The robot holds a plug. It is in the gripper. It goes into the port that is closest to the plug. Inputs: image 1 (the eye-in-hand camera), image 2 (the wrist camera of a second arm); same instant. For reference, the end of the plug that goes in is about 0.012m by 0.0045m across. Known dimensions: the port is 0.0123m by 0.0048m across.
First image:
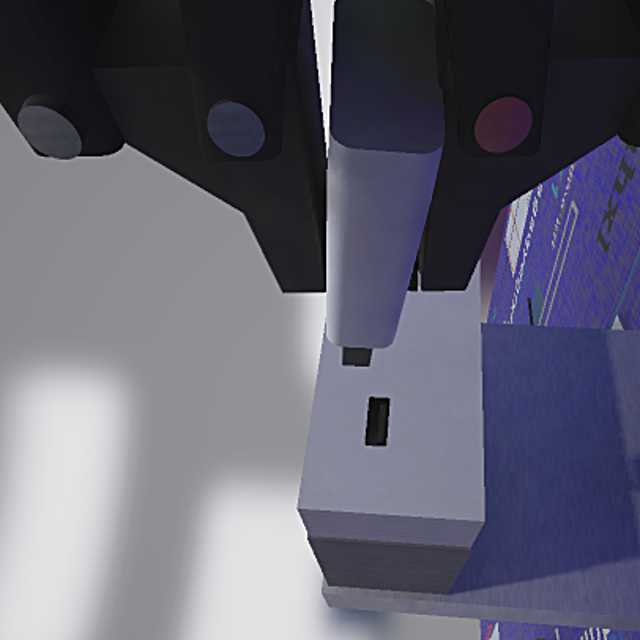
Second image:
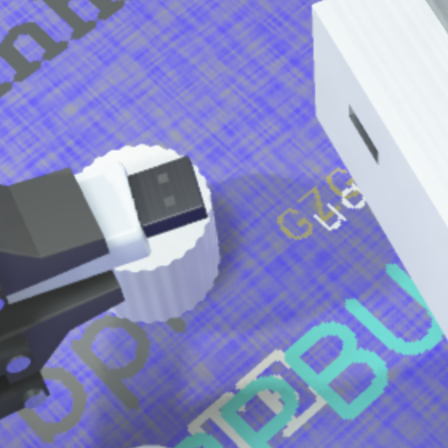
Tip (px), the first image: (356, 333)
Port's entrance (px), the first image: (377, 421)
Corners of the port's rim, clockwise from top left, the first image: (369, 396), (390, 397), (386, 446), (364, 445)
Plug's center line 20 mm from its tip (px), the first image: (365, 257)
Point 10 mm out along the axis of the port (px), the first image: (377, 397)
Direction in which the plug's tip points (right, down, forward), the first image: [-0.09, 0.31, 0.95]
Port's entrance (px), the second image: (363, 134)
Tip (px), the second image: (198, 186)
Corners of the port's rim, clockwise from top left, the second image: (348, 102), (378, 152), (378, 165), (348, 116)
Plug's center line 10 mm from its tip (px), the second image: (147, 203)
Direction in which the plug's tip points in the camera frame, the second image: [0.95, -0.32, 0.02]
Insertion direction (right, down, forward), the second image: [0.90, -0.40, 0.19]
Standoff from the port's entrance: 33 mm
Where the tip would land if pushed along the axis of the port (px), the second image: (358, 117)
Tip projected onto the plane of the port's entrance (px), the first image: (363, 428)
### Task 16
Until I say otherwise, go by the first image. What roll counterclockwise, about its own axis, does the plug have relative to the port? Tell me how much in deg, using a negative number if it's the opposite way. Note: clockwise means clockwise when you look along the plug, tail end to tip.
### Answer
5
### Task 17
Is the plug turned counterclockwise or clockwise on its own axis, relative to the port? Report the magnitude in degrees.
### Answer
5° counterclockwise
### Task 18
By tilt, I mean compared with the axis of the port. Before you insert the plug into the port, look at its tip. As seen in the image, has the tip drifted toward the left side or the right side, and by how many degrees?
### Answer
The left side, 6 degrees
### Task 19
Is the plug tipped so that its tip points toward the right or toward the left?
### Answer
Its tip points toward the left.
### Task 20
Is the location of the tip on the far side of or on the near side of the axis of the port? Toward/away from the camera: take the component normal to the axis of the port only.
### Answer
Near side
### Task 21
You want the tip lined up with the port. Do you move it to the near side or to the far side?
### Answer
Far side
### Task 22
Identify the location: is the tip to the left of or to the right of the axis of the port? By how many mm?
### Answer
3 mm left
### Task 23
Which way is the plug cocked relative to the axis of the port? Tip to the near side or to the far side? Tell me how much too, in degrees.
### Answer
10° to the far side
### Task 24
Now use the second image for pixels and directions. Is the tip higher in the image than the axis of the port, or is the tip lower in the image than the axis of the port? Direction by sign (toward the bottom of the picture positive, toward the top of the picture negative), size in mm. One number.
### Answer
-3
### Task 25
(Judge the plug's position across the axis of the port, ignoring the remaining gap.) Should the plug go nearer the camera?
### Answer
No
